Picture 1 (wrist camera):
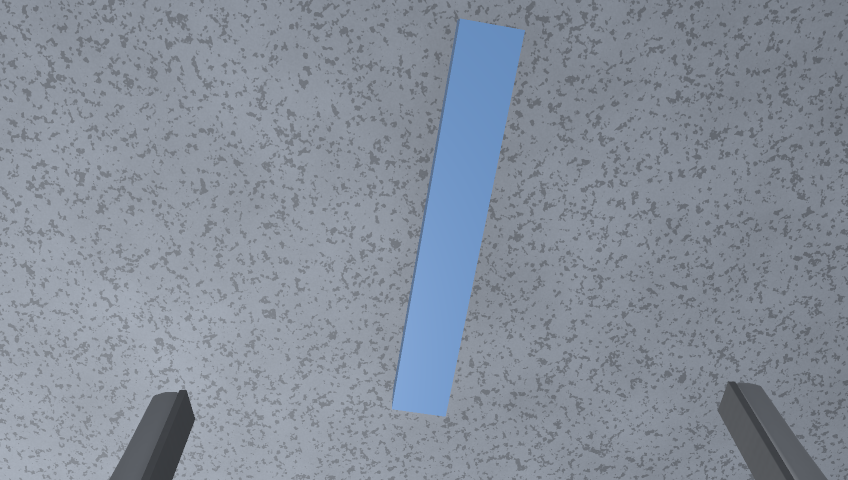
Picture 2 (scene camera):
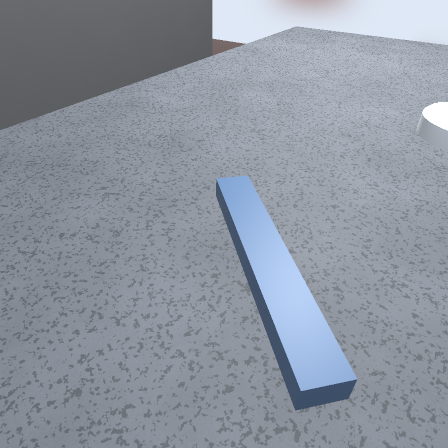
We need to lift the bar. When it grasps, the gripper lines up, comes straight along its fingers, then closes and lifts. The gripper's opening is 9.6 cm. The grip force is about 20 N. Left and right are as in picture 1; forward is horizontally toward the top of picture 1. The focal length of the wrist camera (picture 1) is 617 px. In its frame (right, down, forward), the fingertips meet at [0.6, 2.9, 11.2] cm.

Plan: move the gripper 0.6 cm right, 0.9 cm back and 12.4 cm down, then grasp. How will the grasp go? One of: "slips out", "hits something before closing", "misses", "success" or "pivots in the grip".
success
